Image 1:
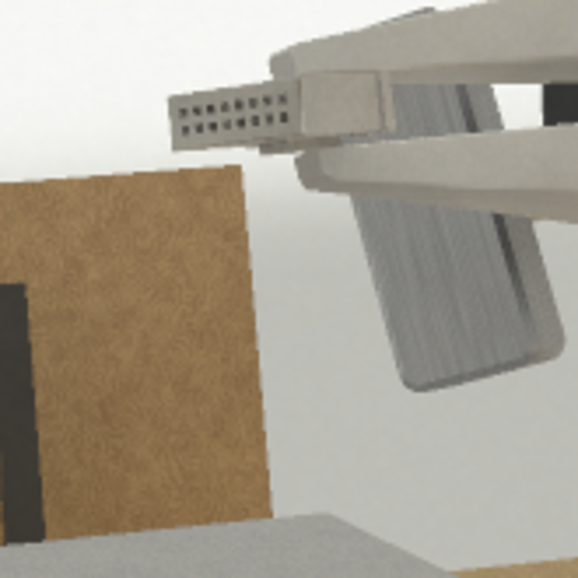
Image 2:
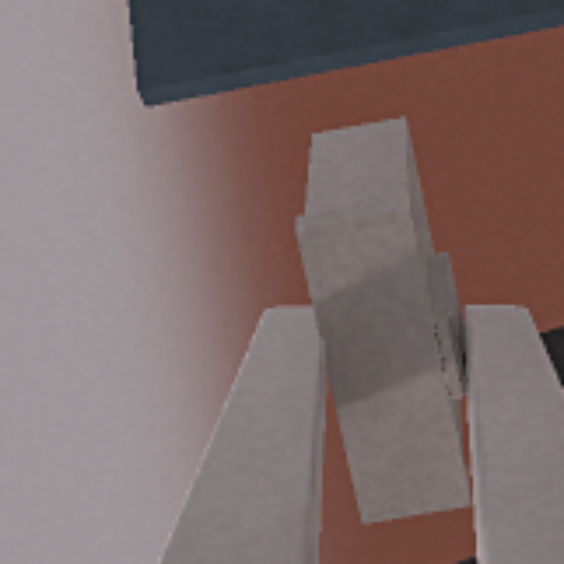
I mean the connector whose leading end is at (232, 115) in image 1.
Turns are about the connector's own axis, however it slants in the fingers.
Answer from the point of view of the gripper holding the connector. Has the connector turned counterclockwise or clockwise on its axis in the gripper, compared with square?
Counterclockwise
